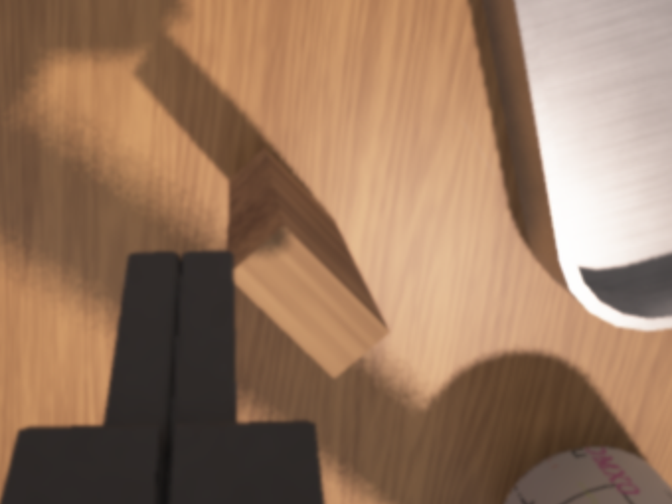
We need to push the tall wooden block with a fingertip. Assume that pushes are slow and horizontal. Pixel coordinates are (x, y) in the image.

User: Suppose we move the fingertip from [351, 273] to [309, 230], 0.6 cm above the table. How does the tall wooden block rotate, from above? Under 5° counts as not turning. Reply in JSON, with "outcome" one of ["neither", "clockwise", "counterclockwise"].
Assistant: {"outcome": "neither"}
